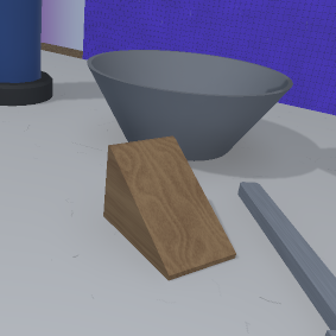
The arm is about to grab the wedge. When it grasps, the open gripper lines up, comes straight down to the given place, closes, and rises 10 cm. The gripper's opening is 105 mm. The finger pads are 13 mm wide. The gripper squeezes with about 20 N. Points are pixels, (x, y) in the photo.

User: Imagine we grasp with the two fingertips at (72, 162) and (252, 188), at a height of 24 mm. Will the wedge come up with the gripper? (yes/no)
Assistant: no
